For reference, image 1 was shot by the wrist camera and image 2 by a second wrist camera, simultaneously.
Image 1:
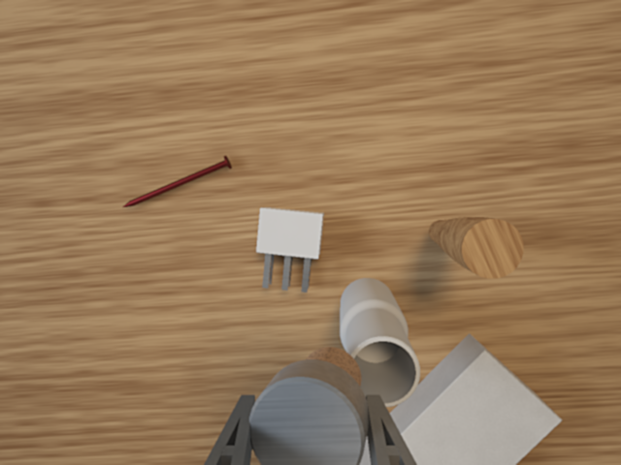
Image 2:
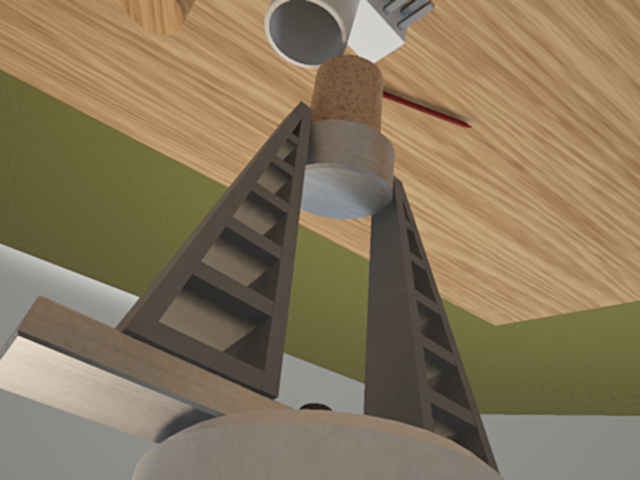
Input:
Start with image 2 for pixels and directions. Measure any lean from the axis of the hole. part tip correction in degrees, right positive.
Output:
7.4
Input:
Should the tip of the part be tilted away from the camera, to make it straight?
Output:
Yes
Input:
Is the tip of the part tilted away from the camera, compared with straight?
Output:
No
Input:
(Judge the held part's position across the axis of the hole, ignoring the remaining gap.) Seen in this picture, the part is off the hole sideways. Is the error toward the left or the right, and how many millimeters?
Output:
Toward the right, 18.9 mm
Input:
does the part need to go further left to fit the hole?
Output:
yes
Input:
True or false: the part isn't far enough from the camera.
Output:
False
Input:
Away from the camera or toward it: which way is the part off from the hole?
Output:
away
